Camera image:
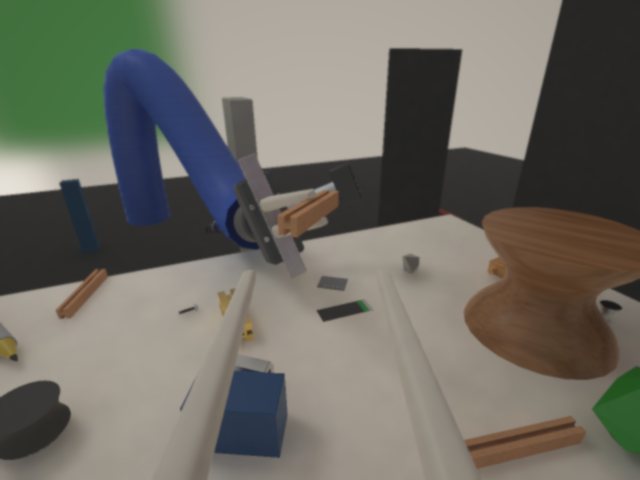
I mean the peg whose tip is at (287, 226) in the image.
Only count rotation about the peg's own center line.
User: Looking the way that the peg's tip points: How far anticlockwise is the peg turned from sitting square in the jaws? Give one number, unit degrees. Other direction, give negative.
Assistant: 26

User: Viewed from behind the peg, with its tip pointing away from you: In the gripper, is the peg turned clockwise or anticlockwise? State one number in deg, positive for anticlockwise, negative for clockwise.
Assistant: 26
